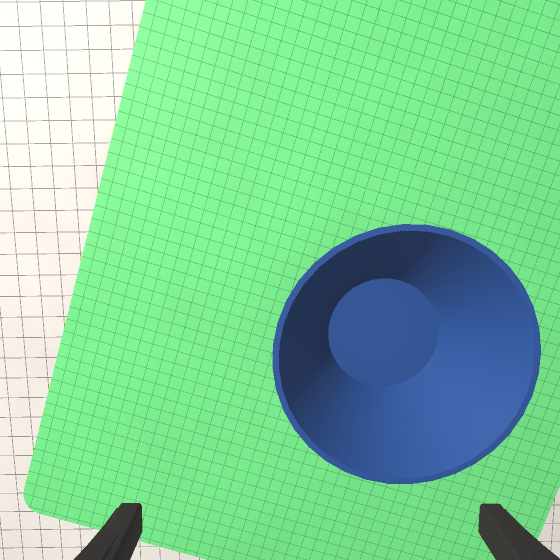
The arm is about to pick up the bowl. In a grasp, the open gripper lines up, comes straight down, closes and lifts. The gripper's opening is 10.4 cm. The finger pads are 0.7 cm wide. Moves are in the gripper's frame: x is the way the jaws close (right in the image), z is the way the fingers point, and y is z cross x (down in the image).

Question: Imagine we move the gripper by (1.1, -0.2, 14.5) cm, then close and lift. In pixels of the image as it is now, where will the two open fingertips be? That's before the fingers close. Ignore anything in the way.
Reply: (227, 364) and (397, 365)

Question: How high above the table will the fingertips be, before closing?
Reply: 2.8 cm

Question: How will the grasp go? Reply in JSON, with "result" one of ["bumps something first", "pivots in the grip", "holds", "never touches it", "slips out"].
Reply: {"result": "pivots in the grip"}

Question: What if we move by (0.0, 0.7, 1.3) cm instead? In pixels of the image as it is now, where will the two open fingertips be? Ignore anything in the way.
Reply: (154, 512) and (461, 513)

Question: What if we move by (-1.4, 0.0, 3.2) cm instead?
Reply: (129, 463) and (405, 464)

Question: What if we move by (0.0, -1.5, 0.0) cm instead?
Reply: (140, 472) and (481, 473)

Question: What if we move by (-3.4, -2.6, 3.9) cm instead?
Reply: (80, 390) and (351, 390)

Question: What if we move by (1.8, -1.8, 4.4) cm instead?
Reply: (217, 404) and (479, 405)
